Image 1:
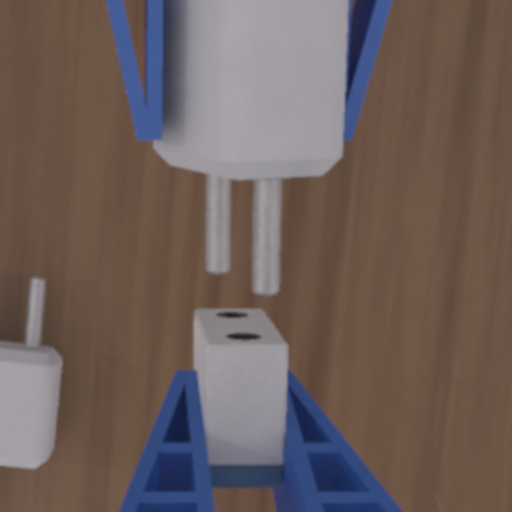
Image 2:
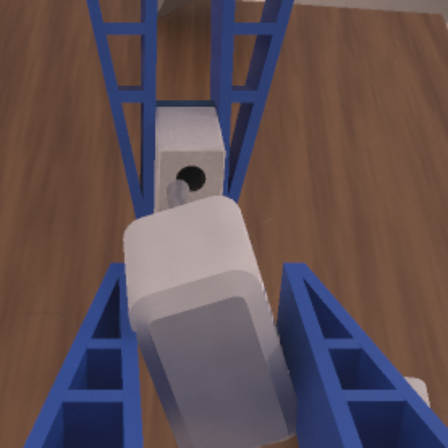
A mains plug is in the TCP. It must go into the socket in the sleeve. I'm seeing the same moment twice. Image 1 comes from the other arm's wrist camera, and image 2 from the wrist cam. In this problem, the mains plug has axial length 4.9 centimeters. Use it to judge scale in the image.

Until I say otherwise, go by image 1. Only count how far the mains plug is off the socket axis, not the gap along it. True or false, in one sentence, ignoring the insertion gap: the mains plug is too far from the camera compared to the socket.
False, it is not too far from the camera.
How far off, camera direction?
2 mm too close to the camera.
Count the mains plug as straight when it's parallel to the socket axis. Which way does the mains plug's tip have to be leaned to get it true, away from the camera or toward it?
Toward
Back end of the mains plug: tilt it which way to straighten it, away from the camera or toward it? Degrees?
Away from the camera, 3°
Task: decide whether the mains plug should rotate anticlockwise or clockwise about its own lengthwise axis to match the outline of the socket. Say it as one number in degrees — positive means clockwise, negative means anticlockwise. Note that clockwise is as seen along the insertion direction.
19
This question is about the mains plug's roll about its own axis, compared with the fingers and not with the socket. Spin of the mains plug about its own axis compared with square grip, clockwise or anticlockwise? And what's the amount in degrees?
Anticlockwise, 19°
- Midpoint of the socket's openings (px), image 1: (237, 325)
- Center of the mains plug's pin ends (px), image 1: (240, 282)
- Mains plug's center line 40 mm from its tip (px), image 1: (243, 32)
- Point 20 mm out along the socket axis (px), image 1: (240, 207)
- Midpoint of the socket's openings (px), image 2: (188, 220)
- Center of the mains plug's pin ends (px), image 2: (191, 230)
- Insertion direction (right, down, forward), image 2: [0.00, -0.53, 0.85]
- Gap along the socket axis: 8 mm
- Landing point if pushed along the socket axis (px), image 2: (189, 210)
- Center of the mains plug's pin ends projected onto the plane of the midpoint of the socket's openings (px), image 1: (239, 327)
